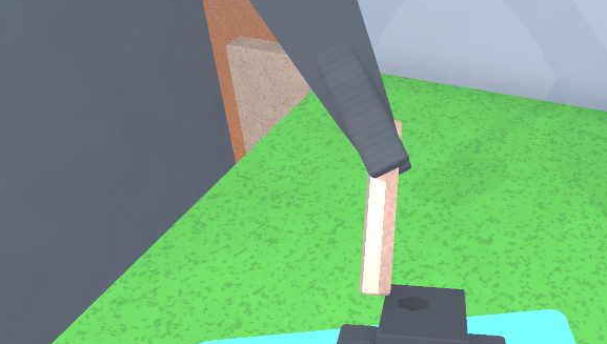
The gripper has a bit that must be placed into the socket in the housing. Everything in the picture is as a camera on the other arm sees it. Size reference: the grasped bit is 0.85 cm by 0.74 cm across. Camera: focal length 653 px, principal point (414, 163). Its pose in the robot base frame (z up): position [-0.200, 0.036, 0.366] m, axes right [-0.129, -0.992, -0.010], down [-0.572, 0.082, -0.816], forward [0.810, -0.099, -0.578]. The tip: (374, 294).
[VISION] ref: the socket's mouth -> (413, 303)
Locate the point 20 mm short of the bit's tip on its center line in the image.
(380, 216)

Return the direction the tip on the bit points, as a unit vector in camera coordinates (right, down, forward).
[-0.07, 0.99, -0.10]

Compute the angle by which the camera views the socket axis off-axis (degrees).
66

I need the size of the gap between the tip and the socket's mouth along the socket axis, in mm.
1.3

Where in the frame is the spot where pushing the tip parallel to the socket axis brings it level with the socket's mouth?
(374, 298)

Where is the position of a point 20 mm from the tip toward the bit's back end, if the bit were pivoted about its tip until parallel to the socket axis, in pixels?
(378, 220)

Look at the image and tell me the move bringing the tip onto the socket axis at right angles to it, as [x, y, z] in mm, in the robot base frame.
[-2.9, -9.8, -0.1]

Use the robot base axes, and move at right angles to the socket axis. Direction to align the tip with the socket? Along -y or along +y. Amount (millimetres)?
9.8 mm -y

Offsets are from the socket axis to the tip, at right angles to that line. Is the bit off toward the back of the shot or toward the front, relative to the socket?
Toward the back

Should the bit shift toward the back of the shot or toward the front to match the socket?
Toward the front

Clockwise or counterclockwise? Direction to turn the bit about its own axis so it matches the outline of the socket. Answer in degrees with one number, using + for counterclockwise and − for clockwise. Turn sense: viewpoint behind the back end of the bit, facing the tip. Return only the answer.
-16

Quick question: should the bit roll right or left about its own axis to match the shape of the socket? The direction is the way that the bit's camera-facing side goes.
left

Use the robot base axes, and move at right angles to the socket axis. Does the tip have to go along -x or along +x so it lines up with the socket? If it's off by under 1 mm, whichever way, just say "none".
-x

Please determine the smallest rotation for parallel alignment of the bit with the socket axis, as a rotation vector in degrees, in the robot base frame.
[-3, -18, -1]

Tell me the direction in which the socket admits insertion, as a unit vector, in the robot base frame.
[-0.38, 0.12, -0.92]

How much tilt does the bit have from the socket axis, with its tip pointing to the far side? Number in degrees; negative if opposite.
-18

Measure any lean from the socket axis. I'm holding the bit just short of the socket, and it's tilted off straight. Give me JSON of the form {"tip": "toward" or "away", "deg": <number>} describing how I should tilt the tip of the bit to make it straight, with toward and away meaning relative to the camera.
{"tip": "away", "deg": 18}
